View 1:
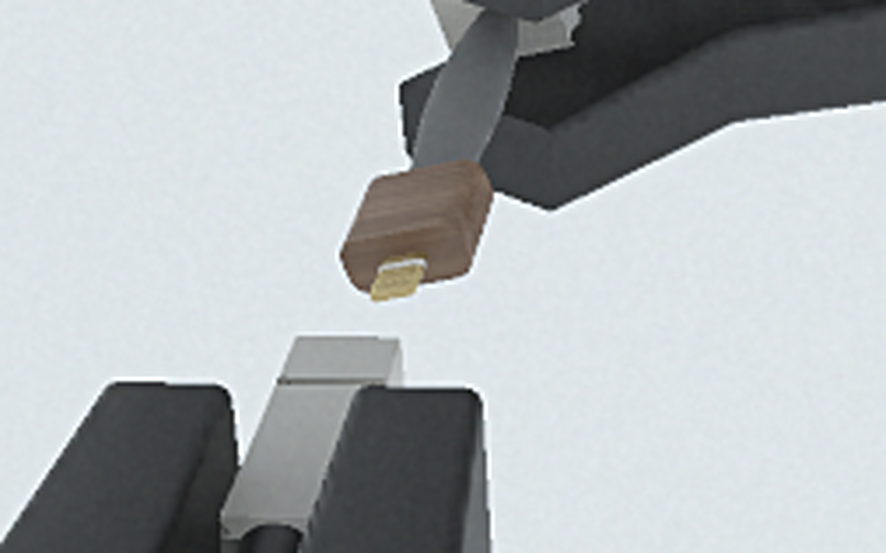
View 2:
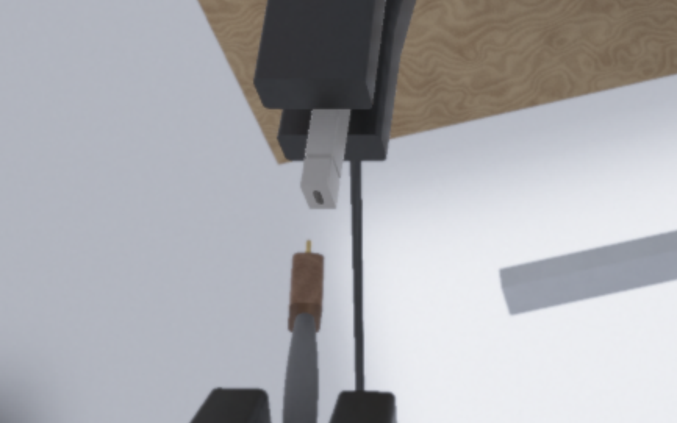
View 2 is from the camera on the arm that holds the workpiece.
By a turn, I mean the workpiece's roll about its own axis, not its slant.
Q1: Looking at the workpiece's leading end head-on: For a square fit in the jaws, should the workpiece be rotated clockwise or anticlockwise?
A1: clockwise
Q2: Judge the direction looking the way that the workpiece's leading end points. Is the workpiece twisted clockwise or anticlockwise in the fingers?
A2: clockwise
